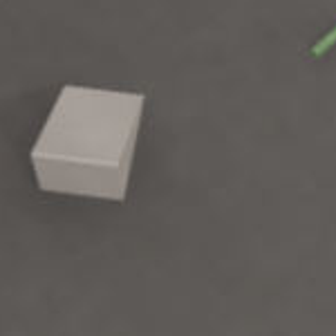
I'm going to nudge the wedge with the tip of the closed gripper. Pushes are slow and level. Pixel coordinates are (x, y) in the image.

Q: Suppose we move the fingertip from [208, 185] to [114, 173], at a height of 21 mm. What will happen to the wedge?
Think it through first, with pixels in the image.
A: In the image, it goes mostly left.
The center of mass is at [88, 145]. Projected to the push's height, it's at [86, 137].
The push's line passes below the center of mass.
Pushing left, below the center of mass, turns it clockwise.
Answer: It slides, and turns clockwise by about 5° (seen from above).
